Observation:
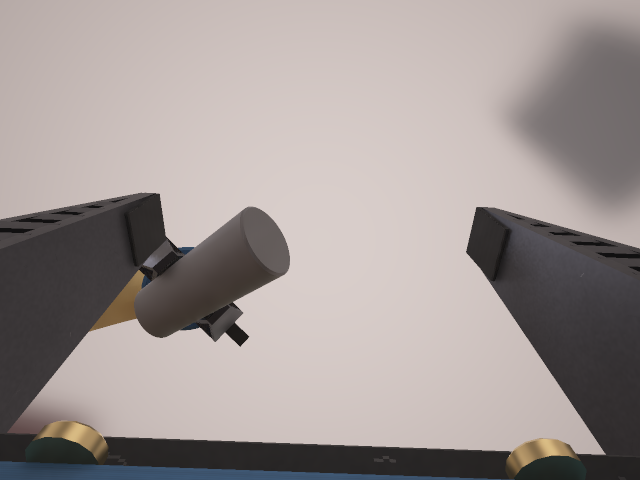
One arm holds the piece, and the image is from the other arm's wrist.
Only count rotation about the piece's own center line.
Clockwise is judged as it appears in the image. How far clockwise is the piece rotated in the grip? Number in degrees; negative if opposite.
+18

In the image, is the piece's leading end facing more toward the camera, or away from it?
toward
